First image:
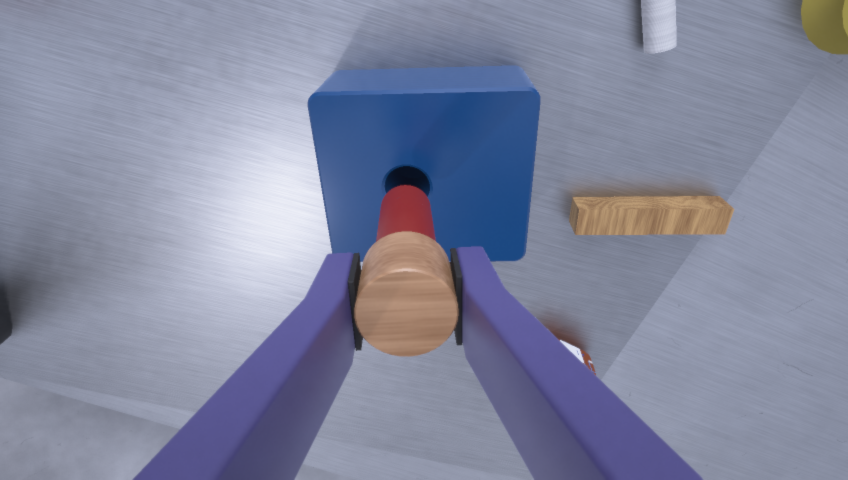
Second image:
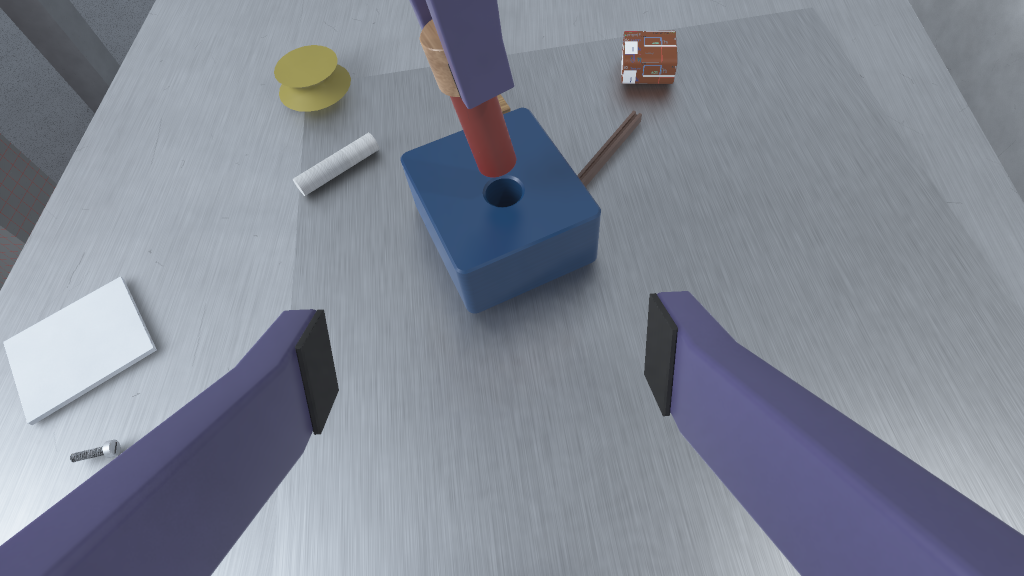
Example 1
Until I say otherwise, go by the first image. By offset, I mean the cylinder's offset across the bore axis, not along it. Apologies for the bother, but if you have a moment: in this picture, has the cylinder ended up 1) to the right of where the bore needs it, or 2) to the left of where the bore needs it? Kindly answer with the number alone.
1

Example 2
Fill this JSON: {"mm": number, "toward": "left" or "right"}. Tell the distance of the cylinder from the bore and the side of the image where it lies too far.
{"mm": 1.0, "toward": "right"}

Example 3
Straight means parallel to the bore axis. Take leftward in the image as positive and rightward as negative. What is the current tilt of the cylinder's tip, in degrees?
3°

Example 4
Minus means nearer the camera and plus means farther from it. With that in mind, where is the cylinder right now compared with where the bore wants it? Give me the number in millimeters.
-1.3 mm

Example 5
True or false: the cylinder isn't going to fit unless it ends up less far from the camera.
False

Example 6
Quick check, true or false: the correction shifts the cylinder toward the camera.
False

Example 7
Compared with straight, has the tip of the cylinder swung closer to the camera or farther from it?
farther
